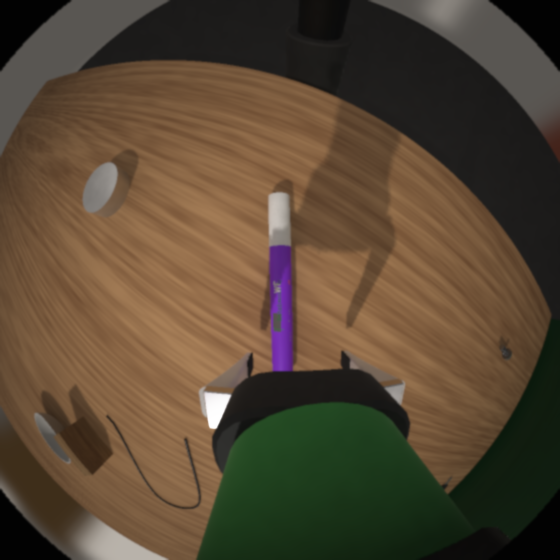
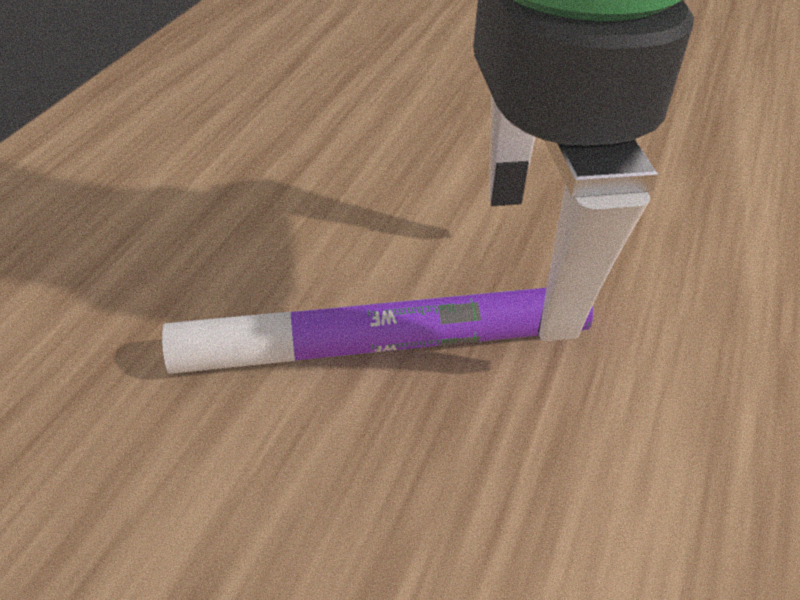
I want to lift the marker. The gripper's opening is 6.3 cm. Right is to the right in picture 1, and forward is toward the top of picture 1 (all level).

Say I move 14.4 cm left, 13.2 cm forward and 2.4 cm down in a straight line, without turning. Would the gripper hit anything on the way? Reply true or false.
true
